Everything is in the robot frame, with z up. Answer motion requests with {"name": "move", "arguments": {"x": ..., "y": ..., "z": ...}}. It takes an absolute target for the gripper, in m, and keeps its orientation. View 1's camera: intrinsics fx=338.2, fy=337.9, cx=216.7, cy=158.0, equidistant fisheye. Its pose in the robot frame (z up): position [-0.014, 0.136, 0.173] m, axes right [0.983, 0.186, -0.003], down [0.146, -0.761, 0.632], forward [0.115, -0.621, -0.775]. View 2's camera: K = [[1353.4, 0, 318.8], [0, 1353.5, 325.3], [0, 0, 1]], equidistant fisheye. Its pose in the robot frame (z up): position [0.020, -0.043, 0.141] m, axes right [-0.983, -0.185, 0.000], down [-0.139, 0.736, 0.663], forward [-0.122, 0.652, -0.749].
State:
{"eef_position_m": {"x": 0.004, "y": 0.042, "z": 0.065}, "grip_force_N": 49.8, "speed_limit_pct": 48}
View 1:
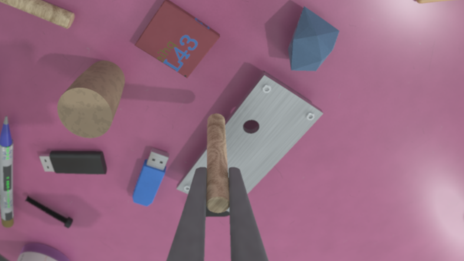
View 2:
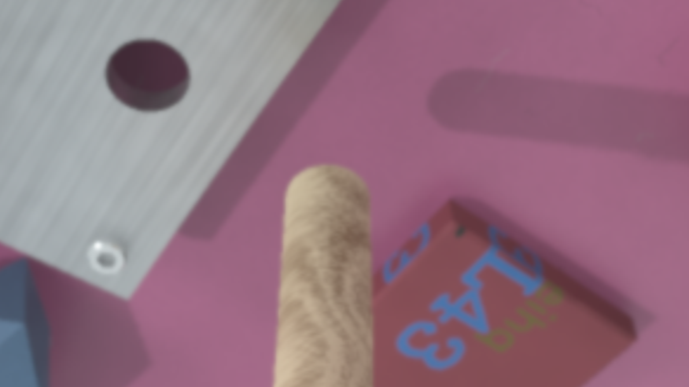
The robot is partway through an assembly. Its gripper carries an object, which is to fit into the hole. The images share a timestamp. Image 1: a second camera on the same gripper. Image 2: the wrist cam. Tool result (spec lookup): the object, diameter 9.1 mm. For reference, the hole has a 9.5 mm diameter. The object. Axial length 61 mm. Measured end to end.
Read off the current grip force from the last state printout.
49.8 N

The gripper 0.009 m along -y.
{"name": "move", "arguments": {"x": 0.004, "y": 0.033, "z": 0.065}}
